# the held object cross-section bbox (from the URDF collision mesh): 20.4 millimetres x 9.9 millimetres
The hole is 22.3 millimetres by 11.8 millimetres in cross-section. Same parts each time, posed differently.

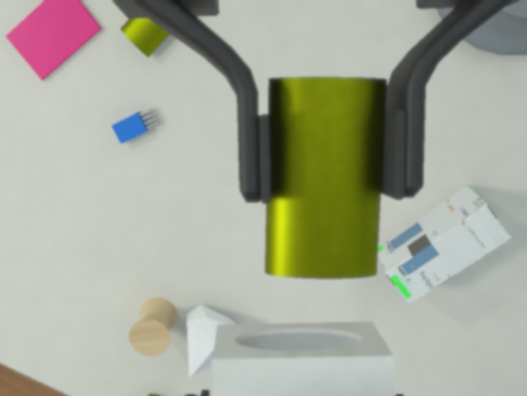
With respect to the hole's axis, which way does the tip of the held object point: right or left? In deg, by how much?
Left, 2 deg

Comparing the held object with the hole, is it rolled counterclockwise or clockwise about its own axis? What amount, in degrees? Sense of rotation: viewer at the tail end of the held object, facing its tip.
Counterclockwise, 2 deg

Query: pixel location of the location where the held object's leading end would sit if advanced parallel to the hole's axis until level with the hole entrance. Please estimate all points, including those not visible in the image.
(320,338)

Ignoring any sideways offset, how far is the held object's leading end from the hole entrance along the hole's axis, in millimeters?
12.4 mm

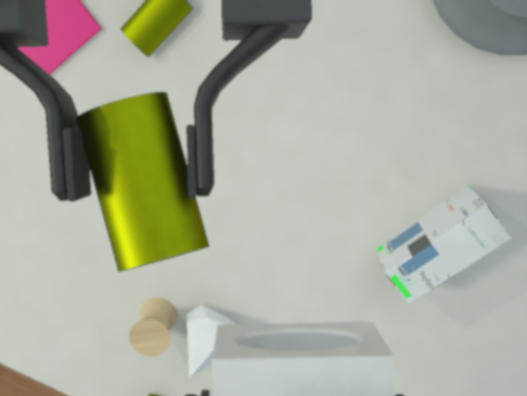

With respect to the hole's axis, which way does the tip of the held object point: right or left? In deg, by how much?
Right, 14 deg

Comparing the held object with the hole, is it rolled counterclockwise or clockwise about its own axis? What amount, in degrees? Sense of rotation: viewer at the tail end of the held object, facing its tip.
Counterclockwise, 2 deg

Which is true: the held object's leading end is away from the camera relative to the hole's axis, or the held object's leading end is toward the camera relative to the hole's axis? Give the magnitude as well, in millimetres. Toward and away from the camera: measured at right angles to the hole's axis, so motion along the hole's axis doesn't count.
Away, 21.0 mm

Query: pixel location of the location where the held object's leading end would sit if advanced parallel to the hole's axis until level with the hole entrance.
(166,312)

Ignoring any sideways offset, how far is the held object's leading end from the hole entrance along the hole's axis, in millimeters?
11.7 mm

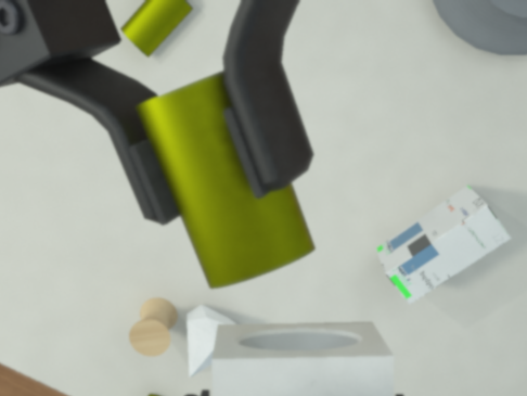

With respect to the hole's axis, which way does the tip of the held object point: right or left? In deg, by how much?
Right, 19 deg

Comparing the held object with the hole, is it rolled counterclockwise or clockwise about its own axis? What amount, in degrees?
Counterclockwise, 2 deg

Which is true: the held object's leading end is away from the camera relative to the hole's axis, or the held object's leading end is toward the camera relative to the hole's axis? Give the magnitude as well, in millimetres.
Toward, 1.8 mm

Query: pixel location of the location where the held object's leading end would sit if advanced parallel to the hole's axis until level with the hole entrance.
(263,342)

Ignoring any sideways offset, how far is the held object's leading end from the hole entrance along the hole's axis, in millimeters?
13.9 mm

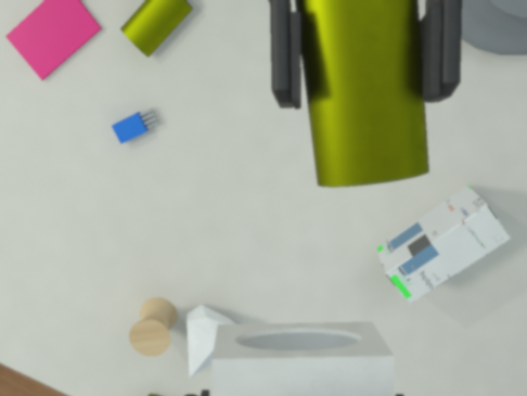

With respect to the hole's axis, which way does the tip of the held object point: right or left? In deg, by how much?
Right, 6 deg

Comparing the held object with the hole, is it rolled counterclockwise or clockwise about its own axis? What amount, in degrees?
Clockwise, 8 deg

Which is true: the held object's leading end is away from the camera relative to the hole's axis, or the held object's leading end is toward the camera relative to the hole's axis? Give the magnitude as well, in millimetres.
Away, 7.4 mm

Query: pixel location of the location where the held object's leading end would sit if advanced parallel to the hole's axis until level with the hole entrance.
(370,328)

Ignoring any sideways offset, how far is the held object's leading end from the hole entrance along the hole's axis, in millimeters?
28.8 mm

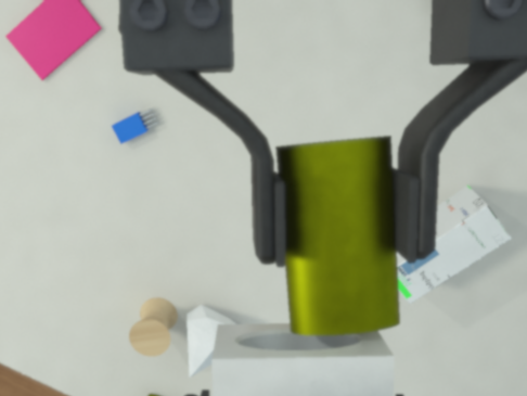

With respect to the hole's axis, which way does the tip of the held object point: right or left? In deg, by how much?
Right, 4 deg

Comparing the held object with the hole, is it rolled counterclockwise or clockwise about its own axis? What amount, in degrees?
Counterclockwise, 2 deg

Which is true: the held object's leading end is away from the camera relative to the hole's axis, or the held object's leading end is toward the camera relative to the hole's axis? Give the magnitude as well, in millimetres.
Away, 1.7 mm

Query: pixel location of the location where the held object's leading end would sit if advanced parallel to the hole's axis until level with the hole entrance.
(345,336)

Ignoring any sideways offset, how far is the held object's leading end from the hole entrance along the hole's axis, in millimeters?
1.9 mm

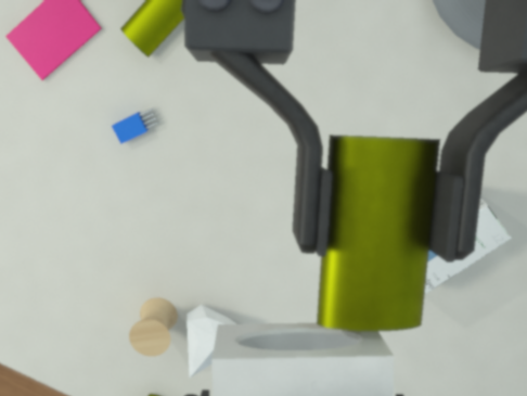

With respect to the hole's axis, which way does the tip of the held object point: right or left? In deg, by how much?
Left, 4 deg

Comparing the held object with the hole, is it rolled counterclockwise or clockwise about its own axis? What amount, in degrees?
Counterclockwise, 12 deg

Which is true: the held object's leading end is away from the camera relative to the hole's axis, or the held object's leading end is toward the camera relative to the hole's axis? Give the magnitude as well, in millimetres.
Away, 2.9 mm

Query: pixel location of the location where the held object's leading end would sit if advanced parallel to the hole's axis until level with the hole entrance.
(369,335)

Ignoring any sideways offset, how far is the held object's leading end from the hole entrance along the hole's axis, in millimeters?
2.3 mm

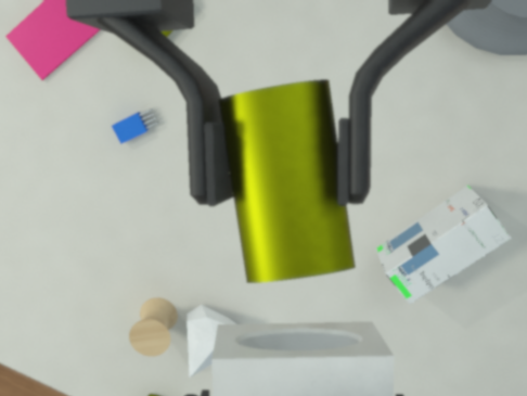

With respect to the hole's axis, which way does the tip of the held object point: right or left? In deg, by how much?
Right, 8 deg

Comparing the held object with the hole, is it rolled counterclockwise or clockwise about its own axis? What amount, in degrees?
Clockwise, 5 deg

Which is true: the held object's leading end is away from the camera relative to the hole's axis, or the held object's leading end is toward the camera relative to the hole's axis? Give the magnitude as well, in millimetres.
Away, 2.6 mm

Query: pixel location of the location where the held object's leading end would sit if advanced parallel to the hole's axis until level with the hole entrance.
(301,334)

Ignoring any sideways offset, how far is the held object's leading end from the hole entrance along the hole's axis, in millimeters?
11.5 mm
